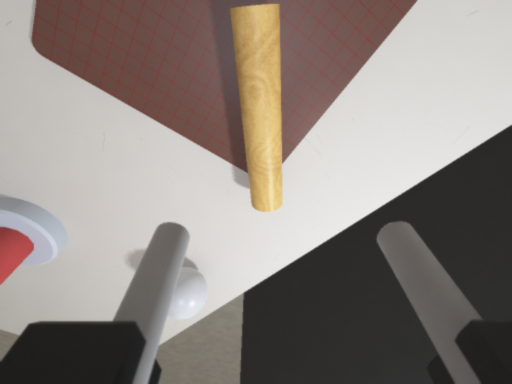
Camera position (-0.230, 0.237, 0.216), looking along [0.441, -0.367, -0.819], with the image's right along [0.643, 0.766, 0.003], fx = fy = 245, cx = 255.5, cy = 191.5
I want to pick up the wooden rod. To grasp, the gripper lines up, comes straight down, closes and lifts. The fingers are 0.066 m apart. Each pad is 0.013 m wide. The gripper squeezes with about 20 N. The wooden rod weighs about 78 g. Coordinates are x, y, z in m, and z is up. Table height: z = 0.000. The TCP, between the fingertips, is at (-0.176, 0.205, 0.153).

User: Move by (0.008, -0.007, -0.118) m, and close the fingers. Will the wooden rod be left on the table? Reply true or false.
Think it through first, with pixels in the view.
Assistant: Open fingertips: (225, 134) and (310, 134)
Their height above the table: 0.035 m
Way in: clear.
Between the pads: nothing. They close 0.002 m short of it.
Answer: true

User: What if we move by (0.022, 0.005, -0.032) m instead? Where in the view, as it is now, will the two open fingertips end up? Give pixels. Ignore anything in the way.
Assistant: (244, 207) and (378, 206)

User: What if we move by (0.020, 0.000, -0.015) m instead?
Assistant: (231, 232) and (380, 231)

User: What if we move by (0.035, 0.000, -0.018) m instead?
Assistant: (254, 245) and (391, 245)

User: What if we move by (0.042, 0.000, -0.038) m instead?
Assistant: (262, 225) and (380, 224)
